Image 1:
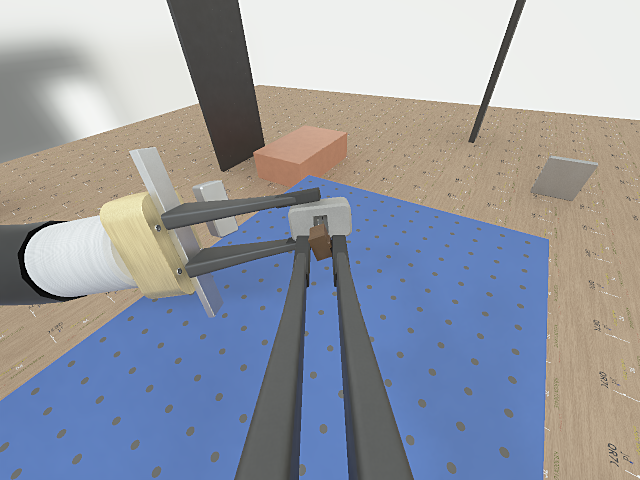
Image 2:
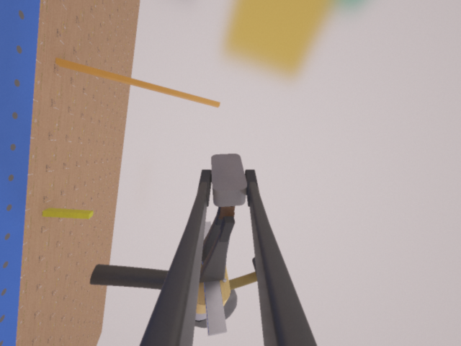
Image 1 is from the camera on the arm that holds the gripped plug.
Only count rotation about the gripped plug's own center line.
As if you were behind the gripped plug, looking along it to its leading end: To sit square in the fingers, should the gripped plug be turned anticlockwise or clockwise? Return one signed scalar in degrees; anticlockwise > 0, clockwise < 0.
-20
